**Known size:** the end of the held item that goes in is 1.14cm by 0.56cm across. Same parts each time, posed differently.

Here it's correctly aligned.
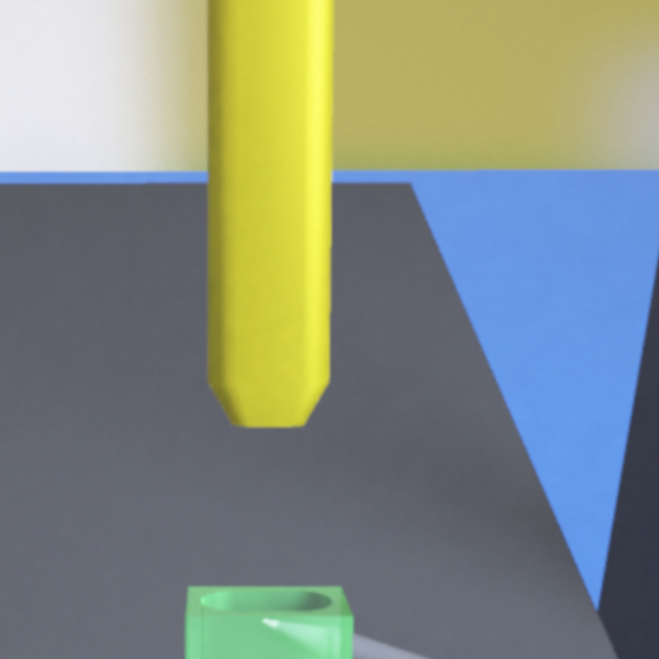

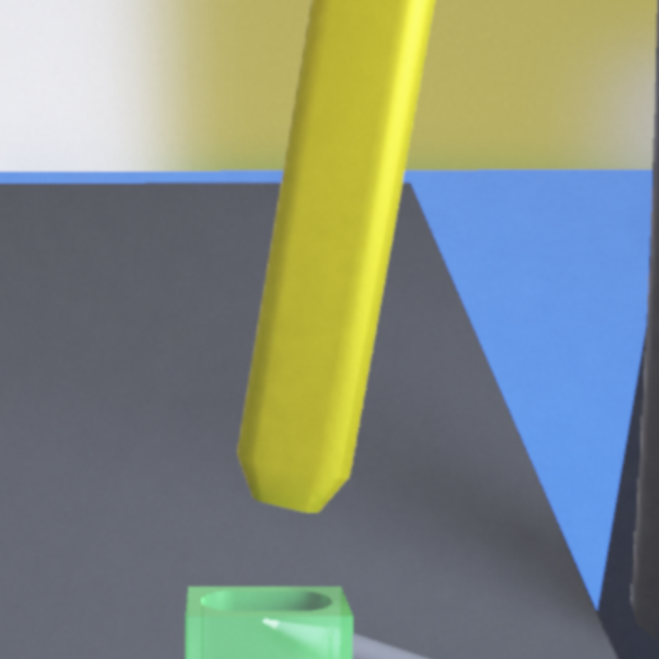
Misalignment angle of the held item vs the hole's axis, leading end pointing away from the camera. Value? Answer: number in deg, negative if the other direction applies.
1

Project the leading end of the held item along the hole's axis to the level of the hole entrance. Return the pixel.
[285, 590]

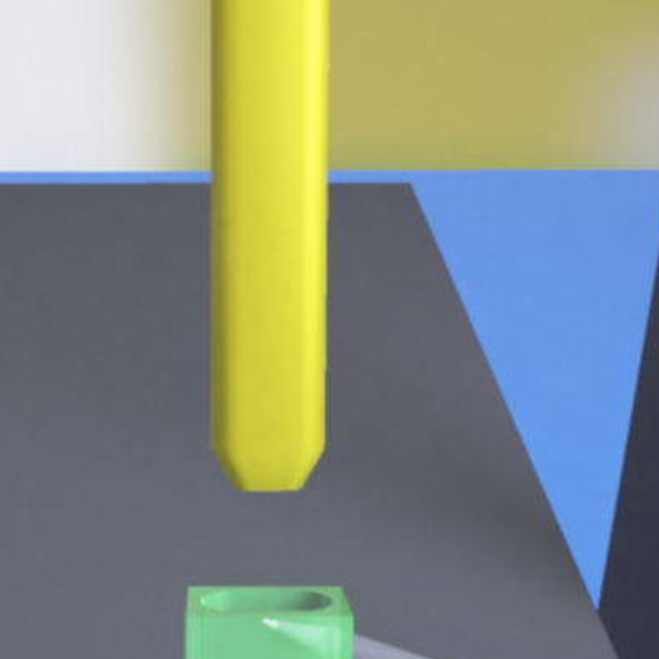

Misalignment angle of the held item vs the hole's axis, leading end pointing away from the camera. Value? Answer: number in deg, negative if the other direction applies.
0

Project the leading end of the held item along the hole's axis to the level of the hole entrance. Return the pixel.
[266, 581]

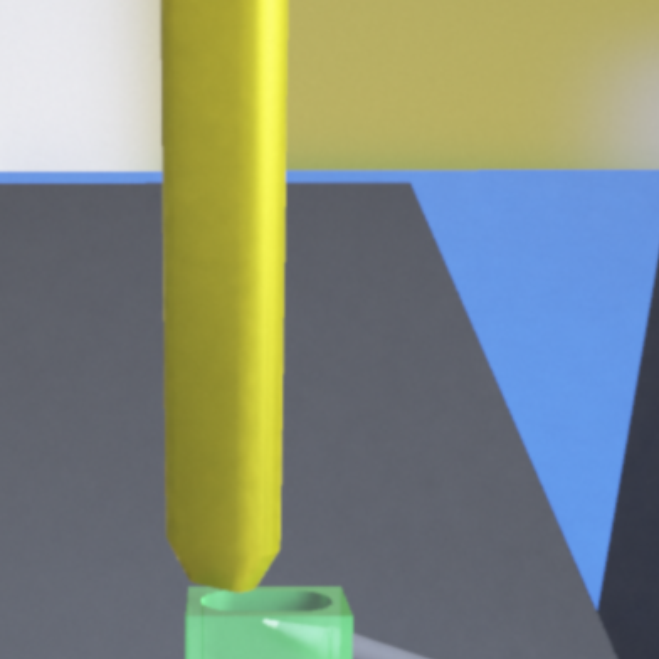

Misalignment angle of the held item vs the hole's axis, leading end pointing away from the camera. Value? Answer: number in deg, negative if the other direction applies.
6

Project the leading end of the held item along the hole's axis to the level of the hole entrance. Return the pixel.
[222, 609]

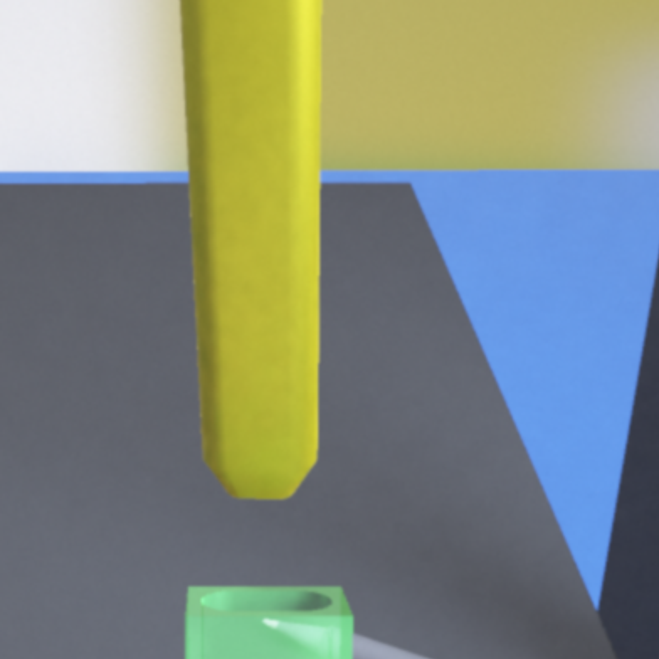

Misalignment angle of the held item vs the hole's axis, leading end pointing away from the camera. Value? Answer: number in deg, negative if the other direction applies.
22

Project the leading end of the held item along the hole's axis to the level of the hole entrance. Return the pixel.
[259, 582]

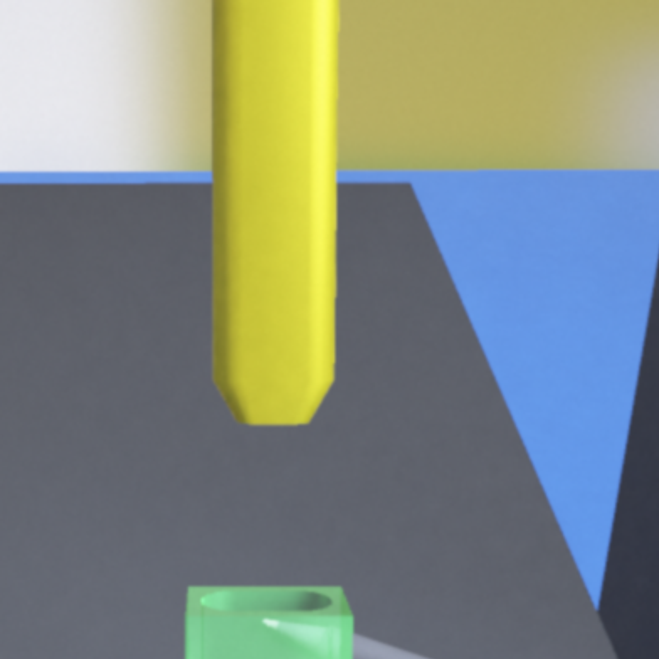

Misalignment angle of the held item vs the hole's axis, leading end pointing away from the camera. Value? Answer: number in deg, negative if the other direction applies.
0

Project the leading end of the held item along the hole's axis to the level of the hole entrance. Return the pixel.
[271, 600]

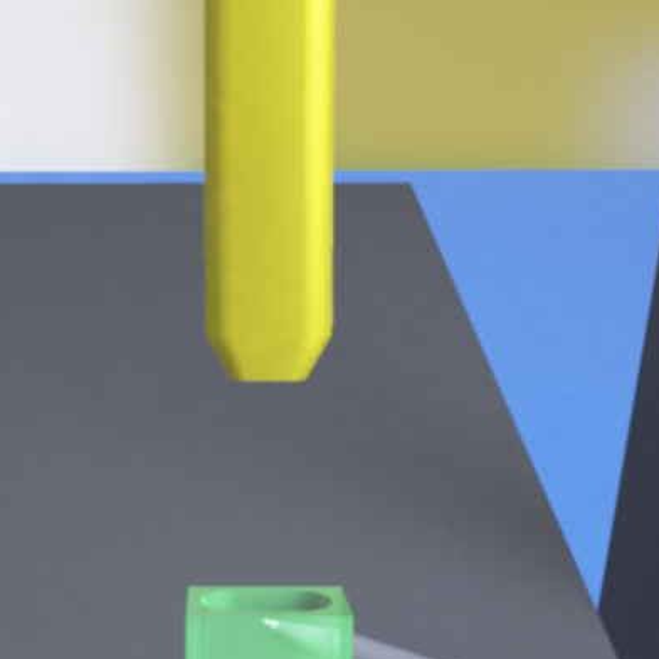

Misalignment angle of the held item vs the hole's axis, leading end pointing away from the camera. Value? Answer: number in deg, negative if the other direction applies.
0

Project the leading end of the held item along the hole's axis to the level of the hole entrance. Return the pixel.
[266, 611]

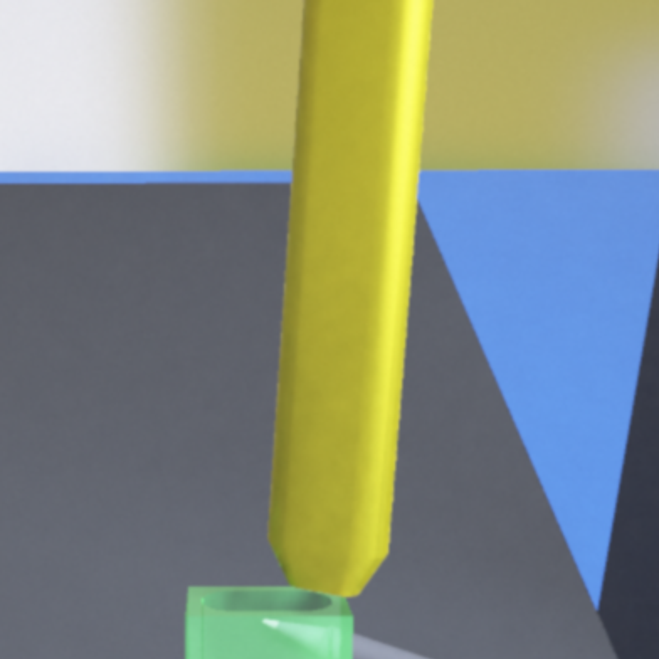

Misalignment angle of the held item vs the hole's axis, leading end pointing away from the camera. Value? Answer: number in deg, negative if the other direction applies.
0

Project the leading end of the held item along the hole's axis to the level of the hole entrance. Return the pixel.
[323, 612]
